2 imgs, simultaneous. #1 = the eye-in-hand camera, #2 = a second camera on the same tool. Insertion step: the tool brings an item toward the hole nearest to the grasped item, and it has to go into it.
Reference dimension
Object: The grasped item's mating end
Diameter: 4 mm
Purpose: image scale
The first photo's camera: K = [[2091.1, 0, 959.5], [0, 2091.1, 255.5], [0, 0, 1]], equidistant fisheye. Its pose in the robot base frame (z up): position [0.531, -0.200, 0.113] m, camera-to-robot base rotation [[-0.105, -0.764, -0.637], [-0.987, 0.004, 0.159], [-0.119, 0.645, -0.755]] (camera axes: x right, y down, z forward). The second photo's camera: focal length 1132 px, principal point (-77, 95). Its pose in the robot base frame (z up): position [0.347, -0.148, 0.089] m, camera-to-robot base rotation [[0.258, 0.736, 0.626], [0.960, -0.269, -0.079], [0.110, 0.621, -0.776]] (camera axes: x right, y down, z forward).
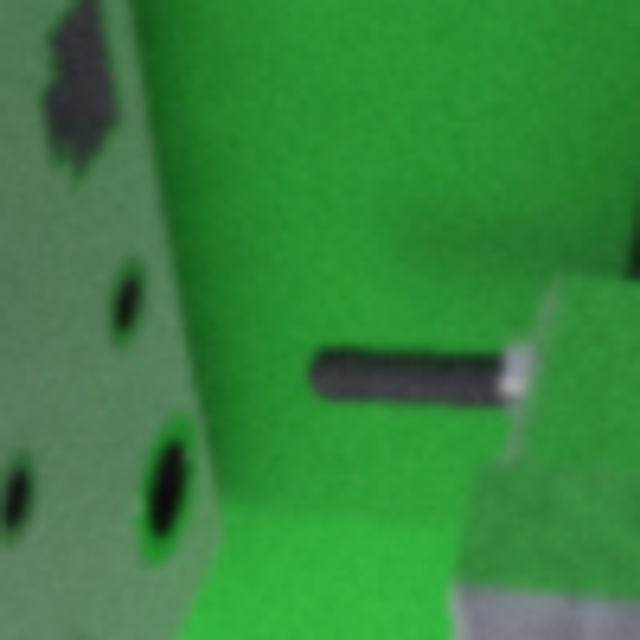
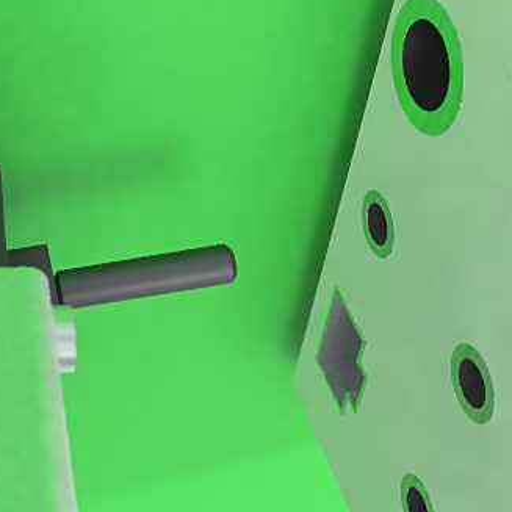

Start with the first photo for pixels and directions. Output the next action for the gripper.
Tilt the item's back end 7 degrees down in the image and 4 degrees away from the camera, pivoting on its tip. Move the item 2 mm up in the image and 2 mm away from the camera. Then slide it straight in.

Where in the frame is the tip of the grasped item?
(314, 372)

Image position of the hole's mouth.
(127, 303)

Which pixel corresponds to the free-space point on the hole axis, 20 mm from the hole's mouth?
(377, 350)

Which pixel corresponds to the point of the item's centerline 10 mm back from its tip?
(446, 379)

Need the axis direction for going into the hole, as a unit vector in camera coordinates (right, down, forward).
[-0.99, -0.16, 0.01]

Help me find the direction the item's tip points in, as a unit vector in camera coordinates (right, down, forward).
[-1.00, -0.03, 0.06]

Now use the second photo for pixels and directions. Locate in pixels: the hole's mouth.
(377, 224)

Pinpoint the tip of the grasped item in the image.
(233, 262)

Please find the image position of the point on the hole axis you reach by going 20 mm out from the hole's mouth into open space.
(187, 245)

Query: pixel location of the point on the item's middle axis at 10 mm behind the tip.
(134, 278)

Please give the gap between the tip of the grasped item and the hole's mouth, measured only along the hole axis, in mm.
16

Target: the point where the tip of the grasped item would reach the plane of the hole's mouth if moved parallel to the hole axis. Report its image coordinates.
(391, 244)

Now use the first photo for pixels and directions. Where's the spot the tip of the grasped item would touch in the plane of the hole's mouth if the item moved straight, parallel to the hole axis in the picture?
(111, 333)

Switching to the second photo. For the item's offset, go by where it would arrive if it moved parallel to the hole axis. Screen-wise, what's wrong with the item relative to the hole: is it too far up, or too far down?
It's too far down on the screen.

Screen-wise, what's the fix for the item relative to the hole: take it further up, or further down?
Take it further up on the screen.

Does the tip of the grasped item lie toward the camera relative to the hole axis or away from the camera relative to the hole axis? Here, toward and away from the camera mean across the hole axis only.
toward

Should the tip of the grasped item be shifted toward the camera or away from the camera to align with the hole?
away
